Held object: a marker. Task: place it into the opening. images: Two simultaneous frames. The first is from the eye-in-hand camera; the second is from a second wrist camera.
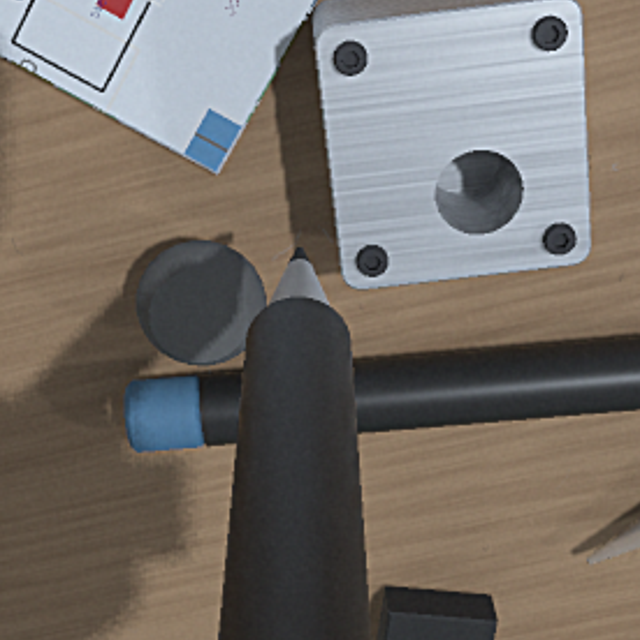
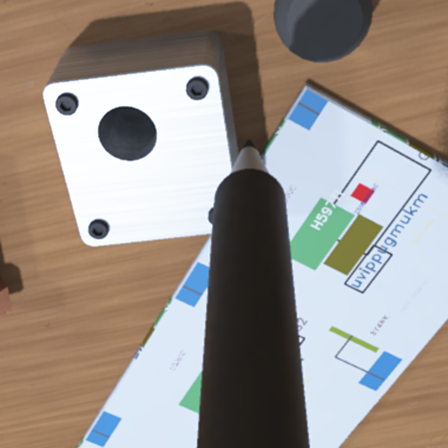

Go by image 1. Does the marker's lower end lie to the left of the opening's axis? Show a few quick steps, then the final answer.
Leading end at [299, 251], opening at [479, 192]
Gap along the axis ≈ 15.6 mm
Pushed straight in, it lands at [299, 220]
Its miss has a component of 181.6 px to the left
Scale that way ≈ 6.01 px/mm
Offset = 181.6 / 6.01 = 30.2 mm
Answer: yes
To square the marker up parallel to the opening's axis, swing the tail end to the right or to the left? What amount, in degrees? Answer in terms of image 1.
right, 1°
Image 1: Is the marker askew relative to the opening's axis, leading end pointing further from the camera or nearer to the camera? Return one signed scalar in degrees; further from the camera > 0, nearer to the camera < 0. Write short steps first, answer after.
If it were straight, the marker would be seen about 20° from end-on
It's seen about 23° from end-on
Its tail end leans 23 - 20 = 3° further from the camera, so its leading end points nearer to the camera
Answer: -3
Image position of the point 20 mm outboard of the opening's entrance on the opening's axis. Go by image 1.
[496, 231]
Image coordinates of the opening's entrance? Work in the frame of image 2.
[127, 134]
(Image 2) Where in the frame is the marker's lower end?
[249, 142]
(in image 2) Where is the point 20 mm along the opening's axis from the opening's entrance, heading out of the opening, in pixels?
[116, 169]
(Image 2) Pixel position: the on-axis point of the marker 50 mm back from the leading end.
[250, 243]
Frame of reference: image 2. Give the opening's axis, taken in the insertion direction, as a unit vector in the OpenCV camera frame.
[0.00, -0.55, 0.84]
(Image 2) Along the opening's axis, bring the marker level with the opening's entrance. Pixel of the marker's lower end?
[249, 115]
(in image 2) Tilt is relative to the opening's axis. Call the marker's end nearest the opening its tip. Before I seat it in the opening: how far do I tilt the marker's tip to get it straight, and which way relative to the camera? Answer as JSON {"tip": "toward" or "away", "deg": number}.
{"tip": "toward", "deg": 3}
